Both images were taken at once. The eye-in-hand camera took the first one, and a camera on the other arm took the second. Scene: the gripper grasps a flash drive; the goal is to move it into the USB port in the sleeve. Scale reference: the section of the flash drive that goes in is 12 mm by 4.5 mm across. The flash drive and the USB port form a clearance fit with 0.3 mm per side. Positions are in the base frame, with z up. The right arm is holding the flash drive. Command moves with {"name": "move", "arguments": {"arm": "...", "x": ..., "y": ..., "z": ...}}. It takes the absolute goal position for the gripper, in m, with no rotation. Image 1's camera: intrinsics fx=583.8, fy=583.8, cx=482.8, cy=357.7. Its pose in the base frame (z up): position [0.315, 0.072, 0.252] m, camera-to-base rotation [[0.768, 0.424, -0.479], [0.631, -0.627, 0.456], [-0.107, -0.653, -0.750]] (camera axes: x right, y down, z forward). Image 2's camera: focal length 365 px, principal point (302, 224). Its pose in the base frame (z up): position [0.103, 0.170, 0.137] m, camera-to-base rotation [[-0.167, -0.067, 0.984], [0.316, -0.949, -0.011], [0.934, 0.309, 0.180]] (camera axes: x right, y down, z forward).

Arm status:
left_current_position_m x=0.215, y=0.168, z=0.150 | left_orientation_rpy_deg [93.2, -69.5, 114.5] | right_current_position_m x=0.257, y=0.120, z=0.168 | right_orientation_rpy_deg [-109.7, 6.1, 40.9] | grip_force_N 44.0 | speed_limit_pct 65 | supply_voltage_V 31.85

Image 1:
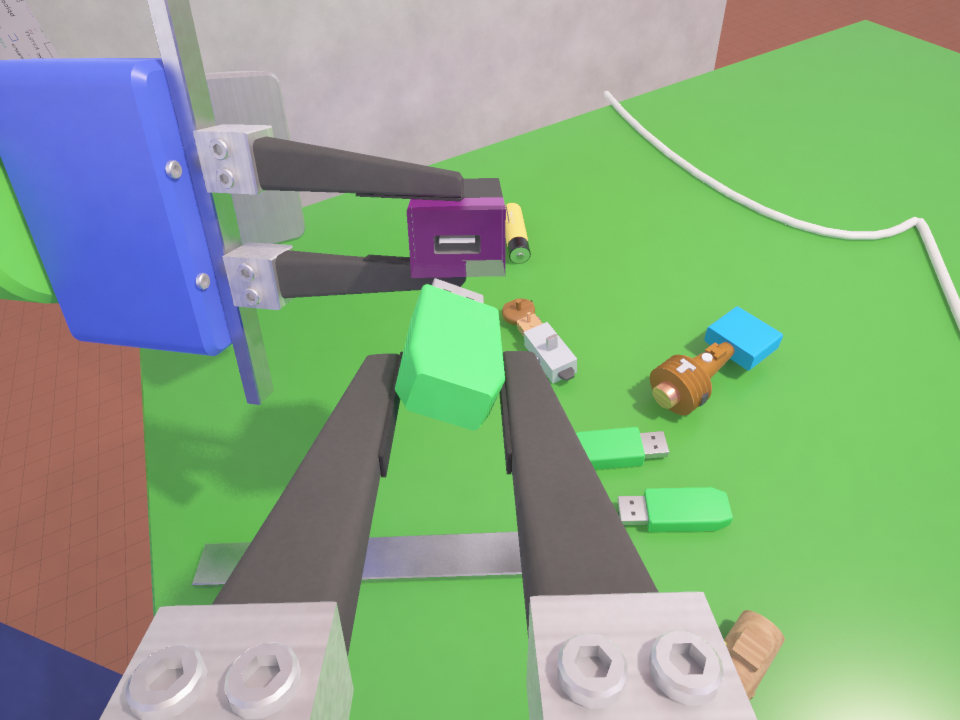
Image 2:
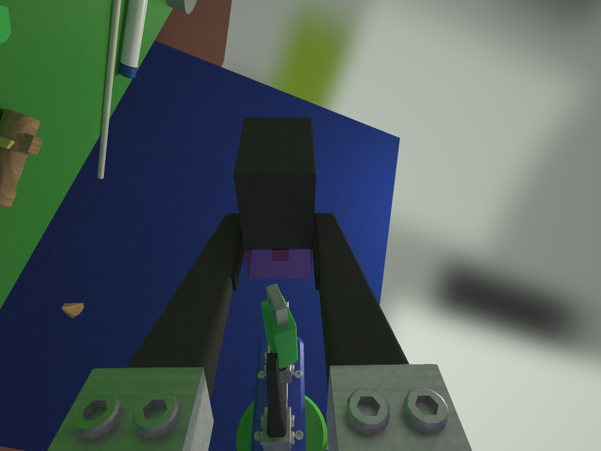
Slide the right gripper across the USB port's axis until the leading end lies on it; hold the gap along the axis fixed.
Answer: {"name": "move", "arguments": {"arm": "right", "x": 0.257, "y": 0.121, "z": 0.171}}

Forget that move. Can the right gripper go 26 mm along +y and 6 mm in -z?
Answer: {"name": "move", "arguments": {"arm": "right", "x": 0.257, "y": 0.146, "z": 0.162}}
